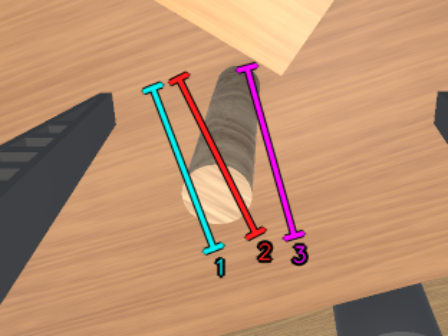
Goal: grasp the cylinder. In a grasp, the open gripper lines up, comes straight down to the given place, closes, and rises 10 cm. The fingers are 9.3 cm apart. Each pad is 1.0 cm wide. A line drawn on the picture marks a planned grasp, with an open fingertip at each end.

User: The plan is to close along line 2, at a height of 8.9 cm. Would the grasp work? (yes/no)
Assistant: yes
